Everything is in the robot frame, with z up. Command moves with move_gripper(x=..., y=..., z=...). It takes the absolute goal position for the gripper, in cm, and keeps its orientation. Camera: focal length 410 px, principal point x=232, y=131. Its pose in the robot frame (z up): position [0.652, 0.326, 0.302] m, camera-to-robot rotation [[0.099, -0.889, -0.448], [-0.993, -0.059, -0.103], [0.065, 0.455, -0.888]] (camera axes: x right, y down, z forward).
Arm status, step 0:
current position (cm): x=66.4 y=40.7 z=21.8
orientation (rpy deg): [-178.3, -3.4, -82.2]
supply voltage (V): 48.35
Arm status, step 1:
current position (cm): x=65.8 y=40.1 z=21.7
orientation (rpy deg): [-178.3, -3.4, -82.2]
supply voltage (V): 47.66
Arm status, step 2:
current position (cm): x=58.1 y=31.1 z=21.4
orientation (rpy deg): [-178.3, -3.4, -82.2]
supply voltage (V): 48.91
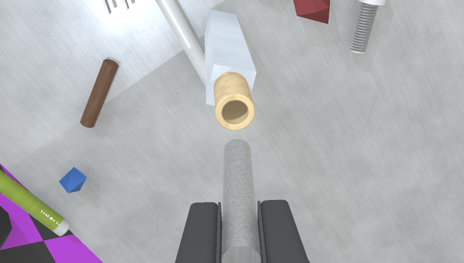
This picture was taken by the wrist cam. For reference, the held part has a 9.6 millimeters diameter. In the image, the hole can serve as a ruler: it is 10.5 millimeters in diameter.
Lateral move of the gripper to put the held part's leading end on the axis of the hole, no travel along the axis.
move_gripper(x=58.6, y=31.1, z=21.4)

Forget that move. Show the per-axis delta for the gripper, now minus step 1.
x=-7.7 y=-9.0 z=-0.3
